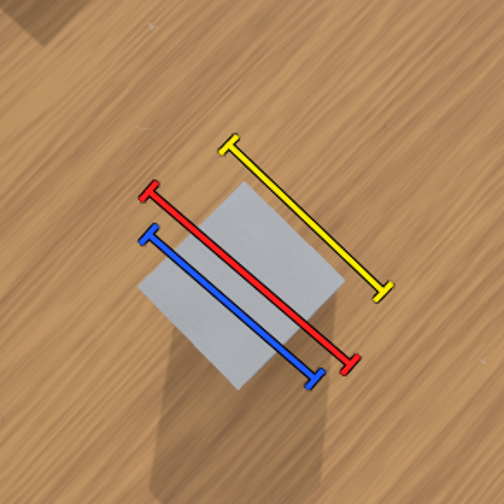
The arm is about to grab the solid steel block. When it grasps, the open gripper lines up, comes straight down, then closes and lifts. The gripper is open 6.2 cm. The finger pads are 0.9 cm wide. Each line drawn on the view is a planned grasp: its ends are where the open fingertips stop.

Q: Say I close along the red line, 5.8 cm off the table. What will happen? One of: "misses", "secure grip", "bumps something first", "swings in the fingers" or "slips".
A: misses
